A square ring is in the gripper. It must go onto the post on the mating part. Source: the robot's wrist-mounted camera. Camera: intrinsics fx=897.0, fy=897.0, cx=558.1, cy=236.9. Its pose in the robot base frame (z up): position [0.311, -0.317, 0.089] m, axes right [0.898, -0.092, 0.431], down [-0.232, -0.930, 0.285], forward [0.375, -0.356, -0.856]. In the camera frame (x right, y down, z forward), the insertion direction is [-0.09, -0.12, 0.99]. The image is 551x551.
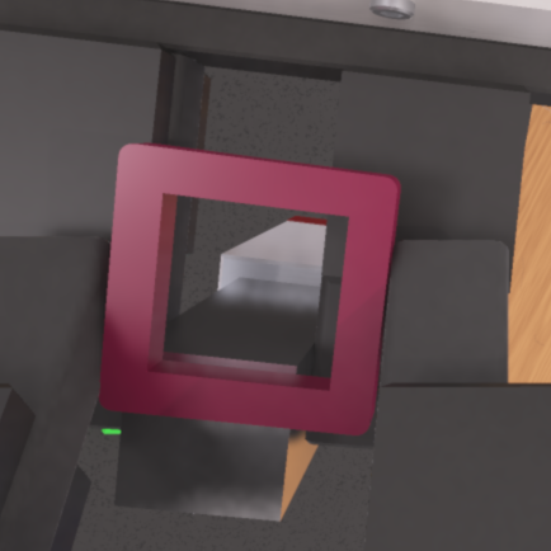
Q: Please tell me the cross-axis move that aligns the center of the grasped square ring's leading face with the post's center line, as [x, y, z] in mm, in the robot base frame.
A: [-9.7, -16.5, 0.7]
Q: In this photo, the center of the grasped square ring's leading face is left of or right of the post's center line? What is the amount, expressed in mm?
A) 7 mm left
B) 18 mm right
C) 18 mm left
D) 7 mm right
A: D
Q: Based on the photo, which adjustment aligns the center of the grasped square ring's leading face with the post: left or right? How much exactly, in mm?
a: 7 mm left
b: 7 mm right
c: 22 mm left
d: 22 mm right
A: a
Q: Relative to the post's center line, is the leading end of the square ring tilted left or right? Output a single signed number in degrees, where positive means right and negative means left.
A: 0
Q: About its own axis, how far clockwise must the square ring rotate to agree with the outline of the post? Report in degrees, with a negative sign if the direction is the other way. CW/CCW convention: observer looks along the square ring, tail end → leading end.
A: 0
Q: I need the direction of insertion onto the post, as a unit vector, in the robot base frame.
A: [0.32, -0.23, -0.92]
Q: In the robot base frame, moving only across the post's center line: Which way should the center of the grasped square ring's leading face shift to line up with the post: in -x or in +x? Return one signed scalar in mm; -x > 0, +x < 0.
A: 10
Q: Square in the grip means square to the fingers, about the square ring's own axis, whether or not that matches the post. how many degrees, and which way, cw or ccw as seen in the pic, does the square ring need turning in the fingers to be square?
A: 7° ccw
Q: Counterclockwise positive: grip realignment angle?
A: +7°
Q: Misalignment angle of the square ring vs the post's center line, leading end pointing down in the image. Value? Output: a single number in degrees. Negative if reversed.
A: 0
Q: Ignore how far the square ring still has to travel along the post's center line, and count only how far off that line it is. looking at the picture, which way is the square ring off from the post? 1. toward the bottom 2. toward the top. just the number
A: 2
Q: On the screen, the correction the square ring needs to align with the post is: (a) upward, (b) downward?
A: (b) downward
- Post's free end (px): (205, 436)
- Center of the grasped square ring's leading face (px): (258, 286)
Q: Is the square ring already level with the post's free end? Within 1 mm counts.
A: Yes
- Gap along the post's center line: 0 mm
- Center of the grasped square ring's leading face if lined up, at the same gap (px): (204, 436)
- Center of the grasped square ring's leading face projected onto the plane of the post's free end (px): (259, 285)
